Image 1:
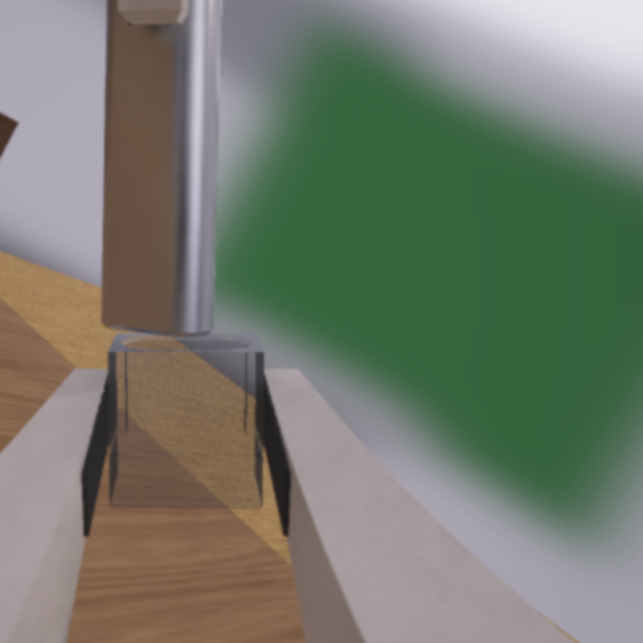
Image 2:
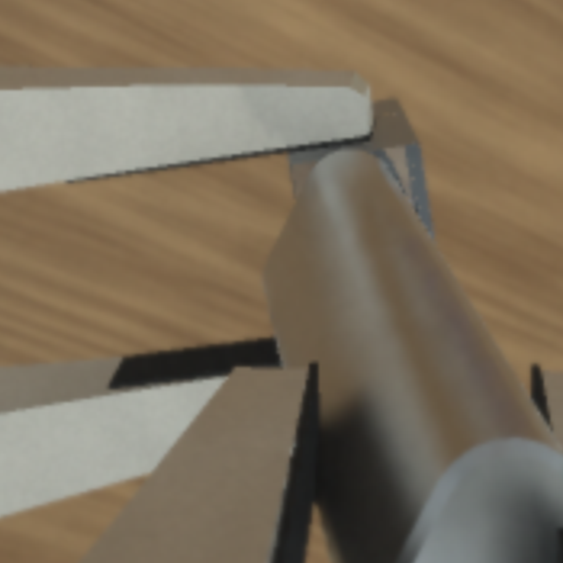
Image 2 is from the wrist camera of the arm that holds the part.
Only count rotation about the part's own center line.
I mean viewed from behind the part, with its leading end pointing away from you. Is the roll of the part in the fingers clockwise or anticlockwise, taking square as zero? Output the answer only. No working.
Clockwise

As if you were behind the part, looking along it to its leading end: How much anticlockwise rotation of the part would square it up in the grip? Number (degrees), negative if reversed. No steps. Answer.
27
